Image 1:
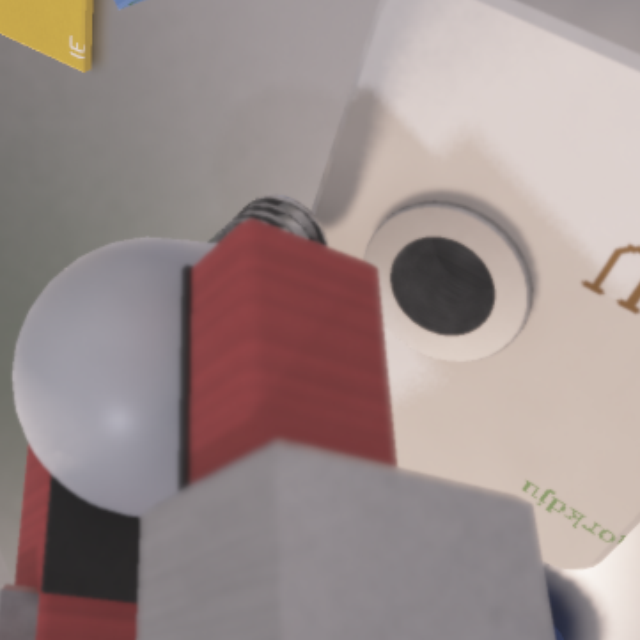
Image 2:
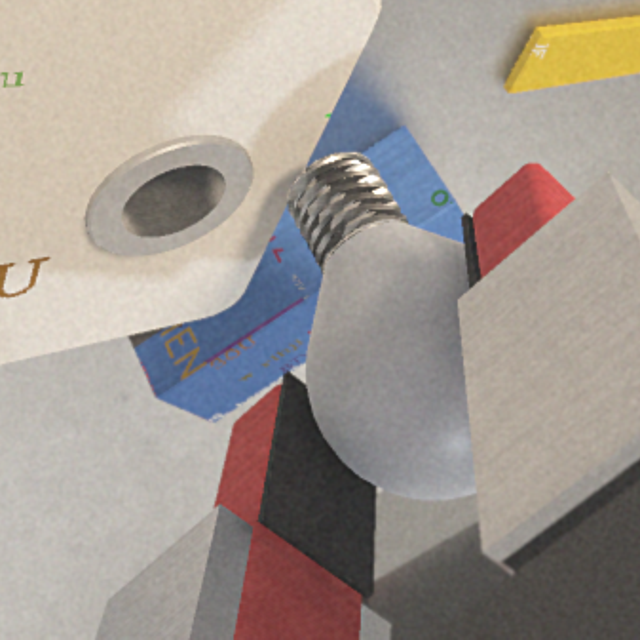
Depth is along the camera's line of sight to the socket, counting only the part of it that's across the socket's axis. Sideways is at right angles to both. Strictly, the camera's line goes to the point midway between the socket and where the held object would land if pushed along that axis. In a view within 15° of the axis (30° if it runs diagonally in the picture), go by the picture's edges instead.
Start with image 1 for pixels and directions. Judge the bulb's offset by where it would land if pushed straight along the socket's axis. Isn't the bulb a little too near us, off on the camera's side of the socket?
No
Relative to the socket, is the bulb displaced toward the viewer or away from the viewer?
Away from the viewer
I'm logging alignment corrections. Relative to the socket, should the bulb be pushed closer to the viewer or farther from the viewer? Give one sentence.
It should be pushed closer to the viewer.
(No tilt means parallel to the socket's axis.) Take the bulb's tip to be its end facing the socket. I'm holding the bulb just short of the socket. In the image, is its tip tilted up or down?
Up
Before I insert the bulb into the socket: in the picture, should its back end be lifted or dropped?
Lifted
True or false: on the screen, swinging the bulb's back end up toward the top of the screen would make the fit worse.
False
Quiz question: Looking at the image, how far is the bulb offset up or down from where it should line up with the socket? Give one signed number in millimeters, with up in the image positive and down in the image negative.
+23.2 mm
